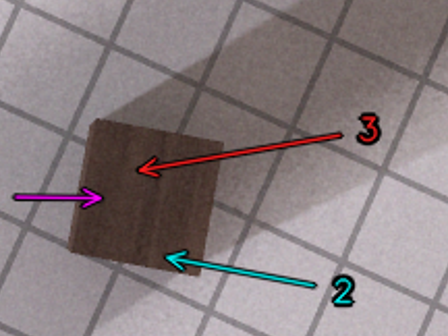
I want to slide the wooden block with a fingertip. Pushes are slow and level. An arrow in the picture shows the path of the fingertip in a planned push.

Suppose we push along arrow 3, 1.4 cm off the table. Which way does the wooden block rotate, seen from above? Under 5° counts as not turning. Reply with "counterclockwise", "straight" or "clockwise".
counterclockwise
